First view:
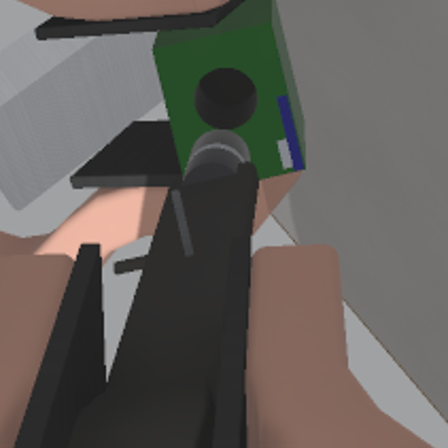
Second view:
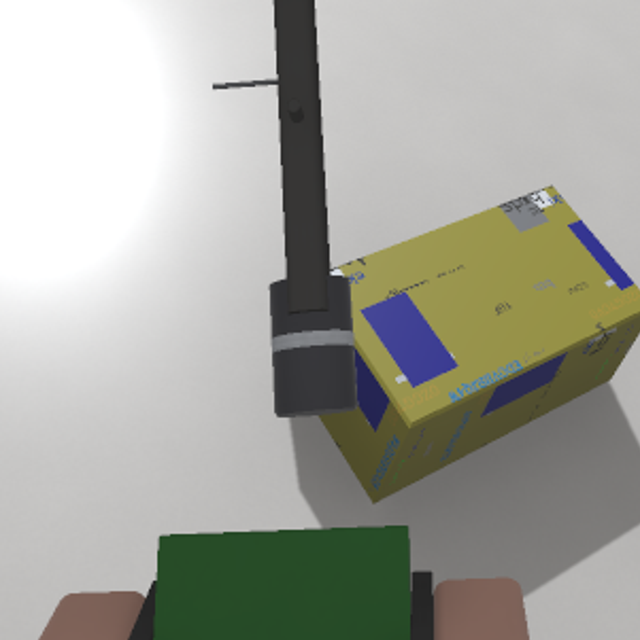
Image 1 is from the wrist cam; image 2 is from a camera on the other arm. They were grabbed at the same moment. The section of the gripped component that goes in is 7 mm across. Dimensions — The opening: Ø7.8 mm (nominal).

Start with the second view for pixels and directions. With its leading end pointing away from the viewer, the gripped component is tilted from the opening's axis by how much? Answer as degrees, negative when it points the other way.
1

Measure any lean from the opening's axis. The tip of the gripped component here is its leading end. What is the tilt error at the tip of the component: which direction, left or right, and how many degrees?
Right, 3°

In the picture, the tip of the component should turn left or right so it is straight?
left

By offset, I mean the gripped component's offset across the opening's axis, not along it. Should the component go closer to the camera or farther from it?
Farther
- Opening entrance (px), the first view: (225, 98)
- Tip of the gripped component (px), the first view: (220, 158)
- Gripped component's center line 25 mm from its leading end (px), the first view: (198, 252)
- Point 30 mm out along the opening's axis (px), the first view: (212, 210)
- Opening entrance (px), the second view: (273, 530)
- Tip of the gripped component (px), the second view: (316, 412)
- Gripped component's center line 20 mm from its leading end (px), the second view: (304, 179)
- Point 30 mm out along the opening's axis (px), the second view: (280, 173)
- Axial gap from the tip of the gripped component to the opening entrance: 9.0 mm
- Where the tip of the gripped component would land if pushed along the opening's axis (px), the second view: (316, 528)
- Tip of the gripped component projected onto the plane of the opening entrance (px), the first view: (224, 127)

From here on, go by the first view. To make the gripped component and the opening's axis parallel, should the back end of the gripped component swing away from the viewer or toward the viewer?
Away

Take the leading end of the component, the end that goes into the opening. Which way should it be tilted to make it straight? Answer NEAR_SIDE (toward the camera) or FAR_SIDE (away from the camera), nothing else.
NEAR_SIDE
